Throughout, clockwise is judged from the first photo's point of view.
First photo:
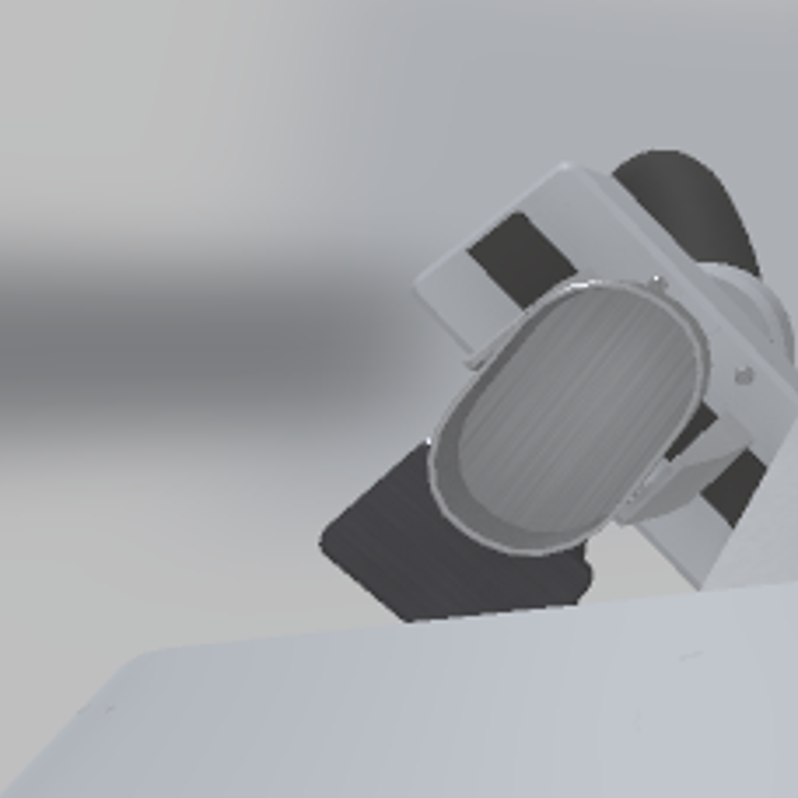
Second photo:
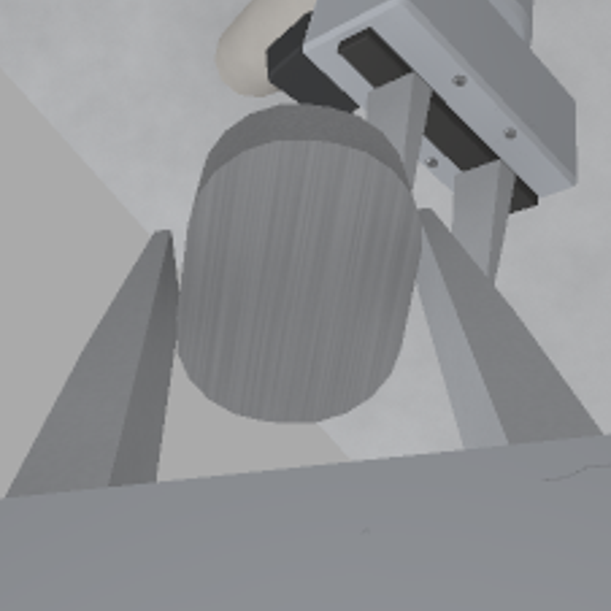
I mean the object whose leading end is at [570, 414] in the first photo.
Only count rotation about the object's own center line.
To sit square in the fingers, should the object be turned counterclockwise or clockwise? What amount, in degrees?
Clockwise, 12°
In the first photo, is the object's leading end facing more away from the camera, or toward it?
Toward
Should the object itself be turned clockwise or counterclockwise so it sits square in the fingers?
Clockwise
